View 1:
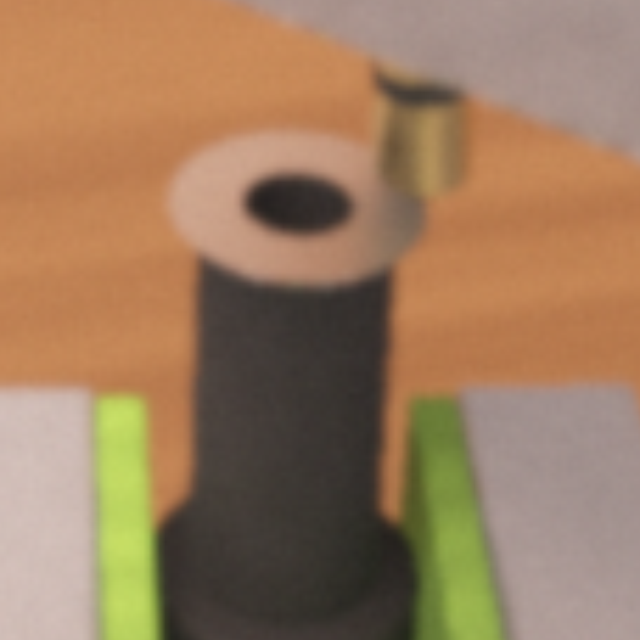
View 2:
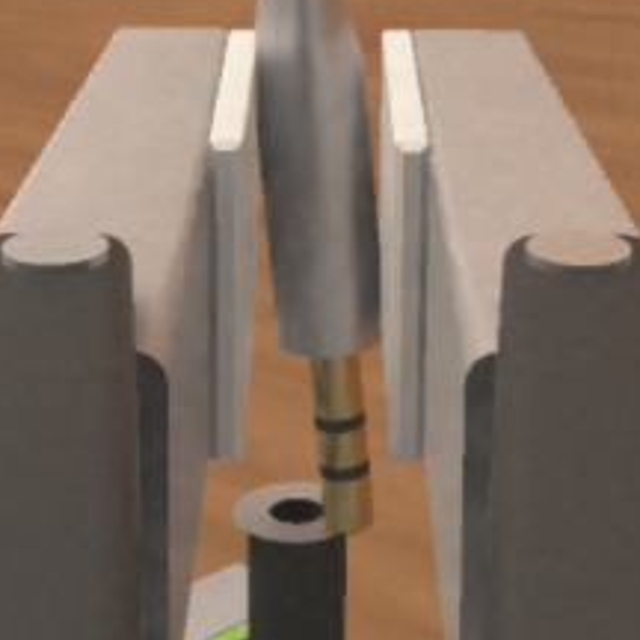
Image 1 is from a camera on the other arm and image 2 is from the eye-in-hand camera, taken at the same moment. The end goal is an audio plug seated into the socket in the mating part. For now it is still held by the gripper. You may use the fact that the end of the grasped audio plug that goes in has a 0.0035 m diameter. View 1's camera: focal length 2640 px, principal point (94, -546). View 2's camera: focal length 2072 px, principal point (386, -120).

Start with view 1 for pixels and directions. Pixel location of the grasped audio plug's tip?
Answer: (422, 177)
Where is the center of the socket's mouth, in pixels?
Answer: (298, 204)
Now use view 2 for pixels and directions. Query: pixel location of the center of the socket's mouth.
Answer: (296, 511)
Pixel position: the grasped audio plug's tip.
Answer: (349, 527)
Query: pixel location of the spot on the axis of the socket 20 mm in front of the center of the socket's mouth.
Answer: (298, 240)
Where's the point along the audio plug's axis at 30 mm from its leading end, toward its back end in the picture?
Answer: (311, 109)
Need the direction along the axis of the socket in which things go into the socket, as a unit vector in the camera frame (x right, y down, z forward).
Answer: [-0.01, 0.99, 0.17]
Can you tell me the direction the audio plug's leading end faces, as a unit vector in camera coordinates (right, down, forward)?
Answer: [0.08, 0.98, 0.16]
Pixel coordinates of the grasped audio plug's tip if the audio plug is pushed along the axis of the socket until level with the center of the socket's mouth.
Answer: (349, 530)
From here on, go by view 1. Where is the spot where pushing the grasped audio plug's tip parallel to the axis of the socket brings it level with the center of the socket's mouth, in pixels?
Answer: (422, 183)
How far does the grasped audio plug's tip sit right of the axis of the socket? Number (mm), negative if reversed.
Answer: 4
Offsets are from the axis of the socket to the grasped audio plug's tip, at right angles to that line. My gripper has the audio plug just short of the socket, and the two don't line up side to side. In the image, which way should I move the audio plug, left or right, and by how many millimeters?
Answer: Left, 4 mm
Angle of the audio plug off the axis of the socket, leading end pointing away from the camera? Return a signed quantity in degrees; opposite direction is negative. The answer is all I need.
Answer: 5
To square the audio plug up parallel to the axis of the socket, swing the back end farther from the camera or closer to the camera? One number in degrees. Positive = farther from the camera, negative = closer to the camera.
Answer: 5
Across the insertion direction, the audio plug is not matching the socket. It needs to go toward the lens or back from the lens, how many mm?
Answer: Toward the lens, 2 mm.
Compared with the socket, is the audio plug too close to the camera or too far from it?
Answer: Too far
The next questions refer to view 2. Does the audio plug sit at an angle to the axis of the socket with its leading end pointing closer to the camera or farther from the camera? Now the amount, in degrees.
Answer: 0°
